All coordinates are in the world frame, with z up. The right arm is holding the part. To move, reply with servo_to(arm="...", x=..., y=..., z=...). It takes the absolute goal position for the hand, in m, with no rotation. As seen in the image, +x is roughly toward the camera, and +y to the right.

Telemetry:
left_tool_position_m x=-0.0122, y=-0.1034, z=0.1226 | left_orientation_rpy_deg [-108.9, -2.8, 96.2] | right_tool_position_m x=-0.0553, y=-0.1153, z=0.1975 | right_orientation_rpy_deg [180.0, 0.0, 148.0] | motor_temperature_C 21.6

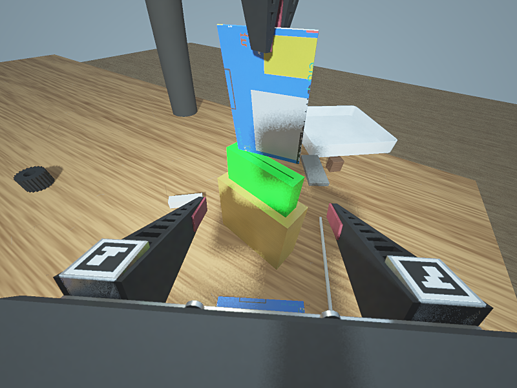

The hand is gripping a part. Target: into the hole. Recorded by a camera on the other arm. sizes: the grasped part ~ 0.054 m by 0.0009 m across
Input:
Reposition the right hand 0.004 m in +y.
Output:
servo_to(arm="right", x=-0.0553, y=-0.1113, z=0.1975)
